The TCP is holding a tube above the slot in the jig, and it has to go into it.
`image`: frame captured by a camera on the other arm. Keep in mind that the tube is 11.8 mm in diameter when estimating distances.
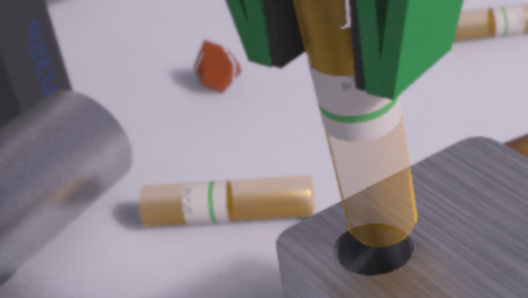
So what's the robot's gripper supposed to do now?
Swing the tube's top 5° right and 7° farther from the camera, pivoting on its lower end. Shift the tube 1.9 mm left and 3.5 mm closer to the camera. Then push it straight in.
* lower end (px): x=383, y=223
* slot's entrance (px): x=373, y=248
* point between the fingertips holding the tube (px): x=351, y=55
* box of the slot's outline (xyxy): [336, 225, 410, 273]
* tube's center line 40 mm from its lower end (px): x=343, y=19
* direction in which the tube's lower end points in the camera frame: [0.08, 0.71, 0.69]
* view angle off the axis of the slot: 50°
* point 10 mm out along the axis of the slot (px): x=370, y=200
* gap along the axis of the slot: 2.4 mm
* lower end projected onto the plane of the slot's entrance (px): x=383, y=234
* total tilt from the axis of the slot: 9°
